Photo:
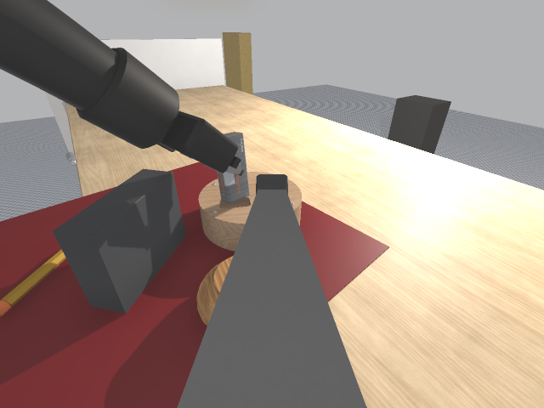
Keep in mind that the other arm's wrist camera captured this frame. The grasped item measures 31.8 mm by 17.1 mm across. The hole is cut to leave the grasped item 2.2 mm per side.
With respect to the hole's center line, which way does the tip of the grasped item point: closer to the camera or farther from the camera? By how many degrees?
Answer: Closer, 8°
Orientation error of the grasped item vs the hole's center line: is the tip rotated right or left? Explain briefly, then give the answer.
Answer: Tip at (235, 197)
50 mm back along its center line: (230, 155)
If it were straight, that would be at (232, 157)
The difference has a component of 2.4 px left
At about 0.93 px/mm, that's 2.4 / 0.93 = 2.6 mm
Its rear end leans asin(2.6 / 50) = 3° that way, so its tip points right
=> Right
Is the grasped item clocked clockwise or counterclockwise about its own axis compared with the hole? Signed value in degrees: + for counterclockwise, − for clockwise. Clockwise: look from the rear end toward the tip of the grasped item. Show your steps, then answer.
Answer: Across its tip, its midline runs from (225, 202) to (245, 193)
Matched to the hole, that would run from (222, 199) to (248, 196)
So it's rolled about 35° counterclockwise
=> 35
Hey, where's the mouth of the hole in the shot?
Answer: (234, 202)
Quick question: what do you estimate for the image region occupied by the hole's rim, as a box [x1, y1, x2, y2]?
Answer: [219, 197, 250, 208]
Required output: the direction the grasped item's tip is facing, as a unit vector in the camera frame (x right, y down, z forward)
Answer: [0.07, 0.91, 0.41]
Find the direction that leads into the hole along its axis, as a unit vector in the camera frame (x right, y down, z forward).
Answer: [0.00, 0.85, 0.53]
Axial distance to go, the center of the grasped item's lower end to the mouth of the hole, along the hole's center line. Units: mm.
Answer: 7.2 mm
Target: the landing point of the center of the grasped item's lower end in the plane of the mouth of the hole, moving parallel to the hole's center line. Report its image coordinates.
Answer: (236, 203)
